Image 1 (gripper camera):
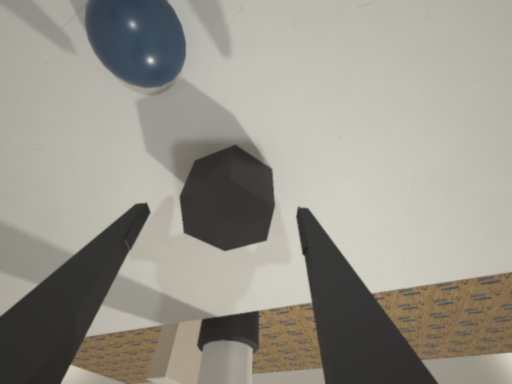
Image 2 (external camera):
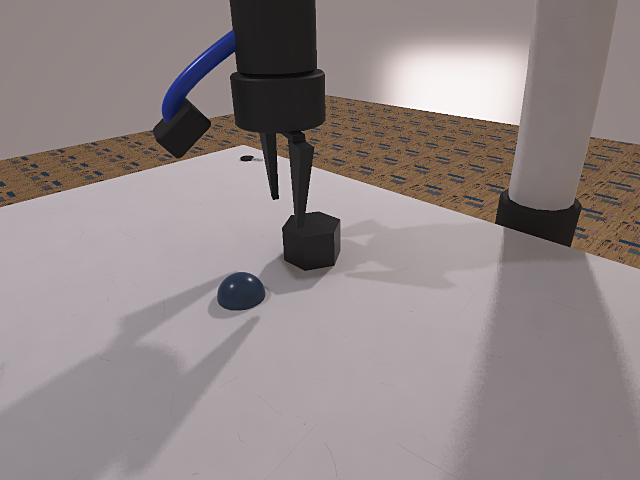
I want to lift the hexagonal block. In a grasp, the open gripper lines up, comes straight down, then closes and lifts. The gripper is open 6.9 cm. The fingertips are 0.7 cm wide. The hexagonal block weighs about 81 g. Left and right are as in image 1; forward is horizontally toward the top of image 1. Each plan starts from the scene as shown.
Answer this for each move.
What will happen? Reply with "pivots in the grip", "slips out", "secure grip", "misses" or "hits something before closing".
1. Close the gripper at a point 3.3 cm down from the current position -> slips out
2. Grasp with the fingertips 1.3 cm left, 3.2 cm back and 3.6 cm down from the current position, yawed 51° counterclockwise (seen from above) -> hits something before closing
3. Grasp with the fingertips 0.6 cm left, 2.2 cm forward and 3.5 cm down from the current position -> misses
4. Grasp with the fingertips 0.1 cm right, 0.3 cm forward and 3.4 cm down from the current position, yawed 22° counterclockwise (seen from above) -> slips out
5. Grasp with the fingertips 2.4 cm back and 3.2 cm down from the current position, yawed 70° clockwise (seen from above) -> secure grip
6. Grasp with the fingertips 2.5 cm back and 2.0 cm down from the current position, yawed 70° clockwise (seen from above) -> secure grip
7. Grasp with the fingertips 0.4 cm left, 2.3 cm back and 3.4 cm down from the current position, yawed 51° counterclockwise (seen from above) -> secure grip
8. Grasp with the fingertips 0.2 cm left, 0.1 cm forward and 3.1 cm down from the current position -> slips out
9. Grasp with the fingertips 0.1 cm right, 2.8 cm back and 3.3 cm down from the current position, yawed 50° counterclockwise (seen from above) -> secure grip
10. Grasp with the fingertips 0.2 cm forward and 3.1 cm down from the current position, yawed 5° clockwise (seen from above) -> slips out
